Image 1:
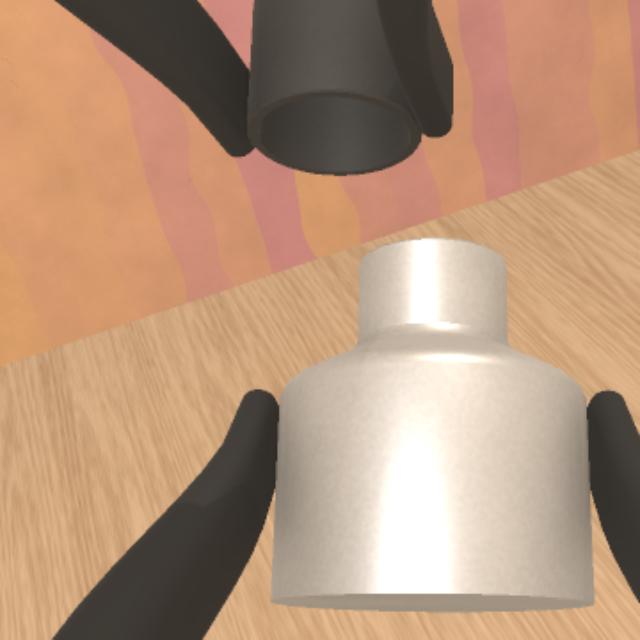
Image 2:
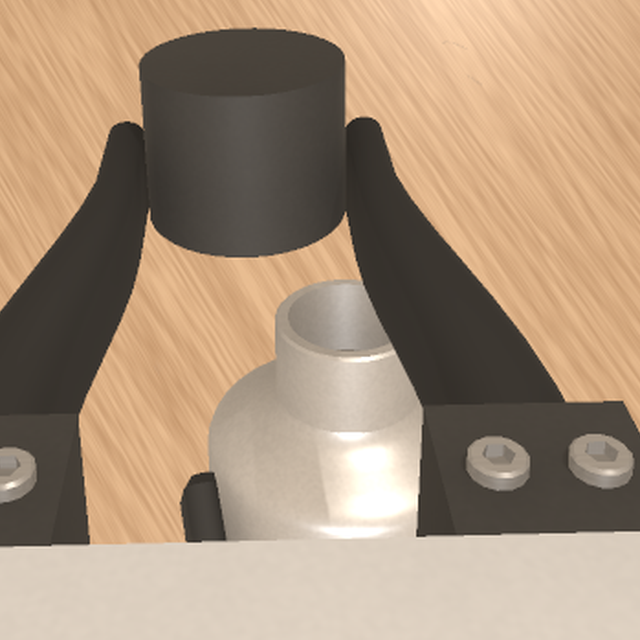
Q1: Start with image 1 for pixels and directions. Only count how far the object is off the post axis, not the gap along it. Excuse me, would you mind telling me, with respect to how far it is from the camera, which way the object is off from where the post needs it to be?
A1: Too near the camera
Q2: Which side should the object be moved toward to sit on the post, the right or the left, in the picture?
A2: right
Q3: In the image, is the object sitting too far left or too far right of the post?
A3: Left
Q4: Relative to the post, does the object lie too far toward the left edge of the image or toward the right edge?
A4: It lies too far toward the left edge.
